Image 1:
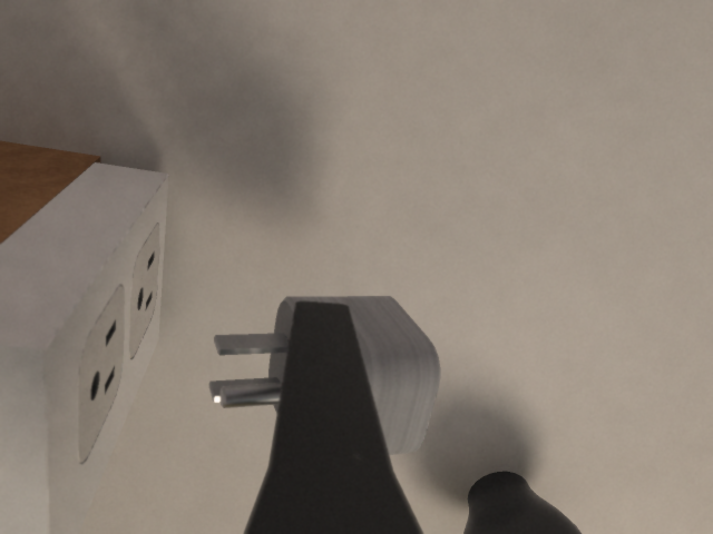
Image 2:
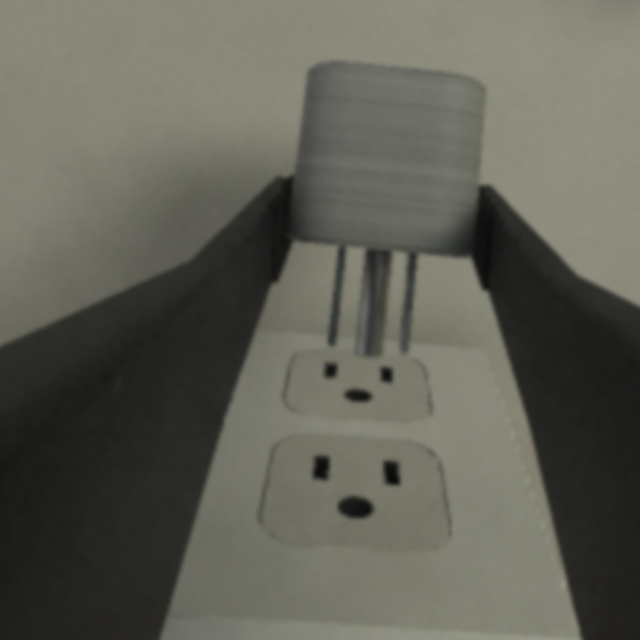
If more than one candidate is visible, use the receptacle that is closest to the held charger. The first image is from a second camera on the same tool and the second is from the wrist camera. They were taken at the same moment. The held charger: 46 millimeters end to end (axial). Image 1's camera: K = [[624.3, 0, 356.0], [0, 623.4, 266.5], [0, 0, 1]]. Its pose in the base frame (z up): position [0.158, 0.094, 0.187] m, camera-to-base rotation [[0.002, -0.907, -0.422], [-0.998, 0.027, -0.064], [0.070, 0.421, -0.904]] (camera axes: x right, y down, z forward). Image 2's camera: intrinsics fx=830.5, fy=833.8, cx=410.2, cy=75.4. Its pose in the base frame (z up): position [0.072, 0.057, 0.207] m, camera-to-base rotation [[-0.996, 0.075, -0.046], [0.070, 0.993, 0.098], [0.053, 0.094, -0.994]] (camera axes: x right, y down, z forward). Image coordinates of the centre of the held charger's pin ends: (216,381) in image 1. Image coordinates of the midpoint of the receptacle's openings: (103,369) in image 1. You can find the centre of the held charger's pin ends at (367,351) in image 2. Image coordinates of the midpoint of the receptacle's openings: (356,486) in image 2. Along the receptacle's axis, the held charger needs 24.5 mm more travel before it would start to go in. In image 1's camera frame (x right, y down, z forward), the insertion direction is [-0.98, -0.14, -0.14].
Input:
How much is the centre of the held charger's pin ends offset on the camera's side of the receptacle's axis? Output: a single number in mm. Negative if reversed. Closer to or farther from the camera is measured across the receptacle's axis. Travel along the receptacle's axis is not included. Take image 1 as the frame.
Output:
0.8

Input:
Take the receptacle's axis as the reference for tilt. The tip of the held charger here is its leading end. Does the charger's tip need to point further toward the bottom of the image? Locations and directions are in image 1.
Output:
No

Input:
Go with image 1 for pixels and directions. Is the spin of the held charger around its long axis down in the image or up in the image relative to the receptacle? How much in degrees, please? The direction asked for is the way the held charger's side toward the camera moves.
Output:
Up, 1°

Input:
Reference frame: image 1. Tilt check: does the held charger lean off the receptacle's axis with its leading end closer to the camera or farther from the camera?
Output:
Closer

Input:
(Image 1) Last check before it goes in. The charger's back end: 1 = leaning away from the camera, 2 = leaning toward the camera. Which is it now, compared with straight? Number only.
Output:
1

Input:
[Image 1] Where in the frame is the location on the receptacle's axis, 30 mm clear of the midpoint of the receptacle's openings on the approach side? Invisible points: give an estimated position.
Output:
(241,384)

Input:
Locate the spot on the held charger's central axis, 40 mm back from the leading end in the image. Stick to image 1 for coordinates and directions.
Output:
(378,372)

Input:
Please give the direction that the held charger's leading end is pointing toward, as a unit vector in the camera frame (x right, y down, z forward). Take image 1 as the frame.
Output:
[-0.92, -0.01, -0.40]

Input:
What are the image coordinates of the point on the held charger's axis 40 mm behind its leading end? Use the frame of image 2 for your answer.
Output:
(391,120)

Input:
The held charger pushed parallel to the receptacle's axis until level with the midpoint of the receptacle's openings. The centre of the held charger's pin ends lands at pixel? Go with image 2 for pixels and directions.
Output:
(353,488)

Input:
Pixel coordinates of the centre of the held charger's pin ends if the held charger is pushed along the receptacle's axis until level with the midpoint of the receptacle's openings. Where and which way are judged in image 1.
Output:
(102,369)

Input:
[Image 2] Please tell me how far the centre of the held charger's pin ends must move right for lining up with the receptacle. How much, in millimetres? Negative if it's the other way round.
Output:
0.5
